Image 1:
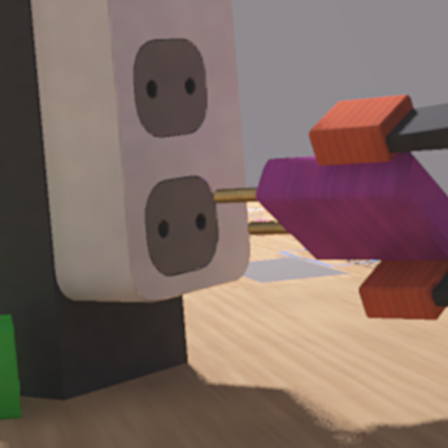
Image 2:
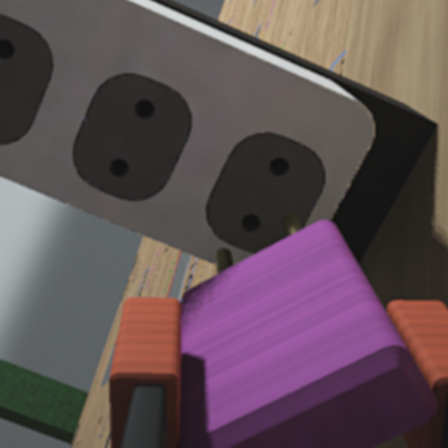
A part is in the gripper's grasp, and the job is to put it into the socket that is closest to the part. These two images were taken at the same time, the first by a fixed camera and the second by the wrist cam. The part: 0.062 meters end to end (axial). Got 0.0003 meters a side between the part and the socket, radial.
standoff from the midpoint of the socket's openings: 21 mm
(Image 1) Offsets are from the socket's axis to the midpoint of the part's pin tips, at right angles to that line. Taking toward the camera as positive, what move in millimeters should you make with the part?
-5 mm
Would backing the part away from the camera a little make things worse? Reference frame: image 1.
No
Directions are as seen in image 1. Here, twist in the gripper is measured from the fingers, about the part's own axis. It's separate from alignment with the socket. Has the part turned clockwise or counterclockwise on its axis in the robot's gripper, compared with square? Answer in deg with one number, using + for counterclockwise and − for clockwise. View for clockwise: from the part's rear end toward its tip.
31
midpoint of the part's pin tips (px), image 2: (256, 237)
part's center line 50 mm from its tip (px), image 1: (395, 207)
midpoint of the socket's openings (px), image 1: (182, 225)
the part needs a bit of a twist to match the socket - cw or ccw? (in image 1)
ccw
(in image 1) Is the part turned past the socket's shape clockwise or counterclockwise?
clockwise
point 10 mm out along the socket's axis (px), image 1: (210, 224)
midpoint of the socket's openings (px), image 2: (265, 195)
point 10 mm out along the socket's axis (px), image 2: (270, 210)
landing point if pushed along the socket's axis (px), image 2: (247, 202)
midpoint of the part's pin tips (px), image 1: (233, 212)
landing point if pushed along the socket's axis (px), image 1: (173, 214)
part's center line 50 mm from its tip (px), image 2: (293, 383)
